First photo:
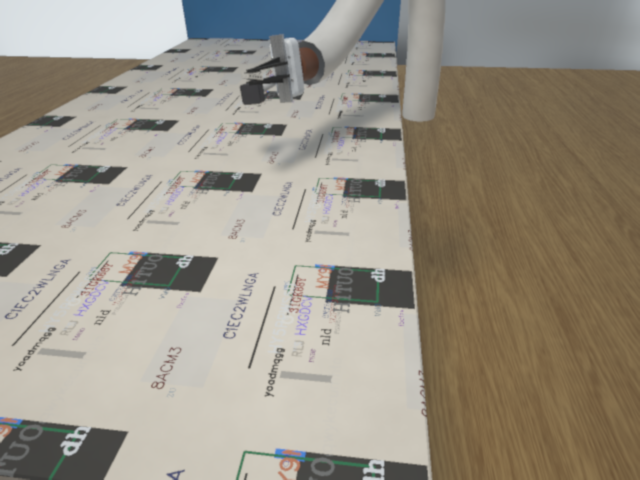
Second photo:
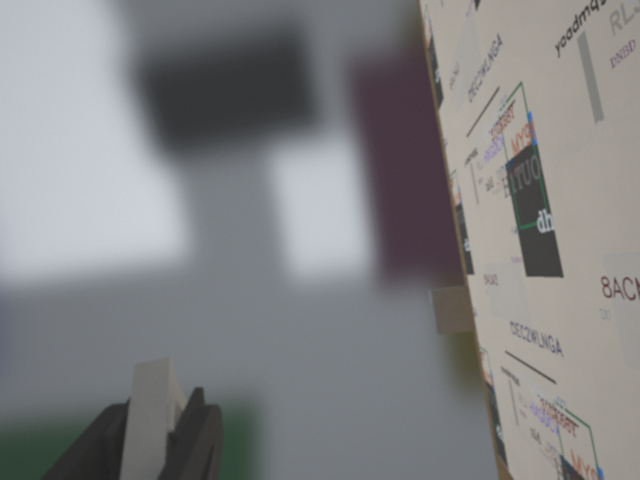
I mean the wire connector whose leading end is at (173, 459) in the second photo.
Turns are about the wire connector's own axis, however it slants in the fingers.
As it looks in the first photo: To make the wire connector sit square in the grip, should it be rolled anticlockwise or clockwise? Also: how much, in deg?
15° anticlockwise

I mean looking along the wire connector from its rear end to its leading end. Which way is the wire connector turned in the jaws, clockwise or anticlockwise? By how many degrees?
15° anticlockwise

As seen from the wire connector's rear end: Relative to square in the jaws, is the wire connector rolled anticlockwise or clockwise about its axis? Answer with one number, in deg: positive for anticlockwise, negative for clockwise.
15

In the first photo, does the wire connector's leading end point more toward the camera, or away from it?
toward
